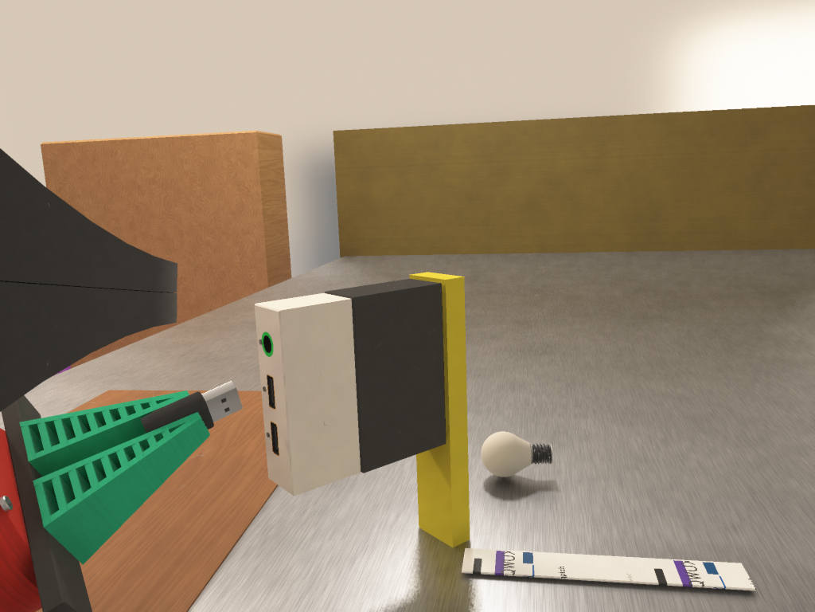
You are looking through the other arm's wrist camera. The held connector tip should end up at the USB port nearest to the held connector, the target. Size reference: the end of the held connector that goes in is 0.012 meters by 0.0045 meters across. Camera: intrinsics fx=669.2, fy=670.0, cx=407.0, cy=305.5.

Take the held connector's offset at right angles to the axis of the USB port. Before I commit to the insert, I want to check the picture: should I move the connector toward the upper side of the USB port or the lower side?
Move it toward the lower side in the picture.
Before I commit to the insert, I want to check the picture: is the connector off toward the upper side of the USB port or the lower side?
It's off toward the upper side in the picture.
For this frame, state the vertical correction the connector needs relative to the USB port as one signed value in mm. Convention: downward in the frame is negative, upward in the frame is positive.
-2.0 mm
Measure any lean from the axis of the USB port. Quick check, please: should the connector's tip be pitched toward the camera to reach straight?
No
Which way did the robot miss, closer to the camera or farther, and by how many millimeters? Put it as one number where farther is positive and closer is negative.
+4.0 mm
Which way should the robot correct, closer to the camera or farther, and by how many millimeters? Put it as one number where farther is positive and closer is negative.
-4.0 mm
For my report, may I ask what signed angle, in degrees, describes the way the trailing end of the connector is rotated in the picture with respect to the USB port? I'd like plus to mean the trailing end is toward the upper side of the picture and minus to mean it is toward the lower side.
-12°
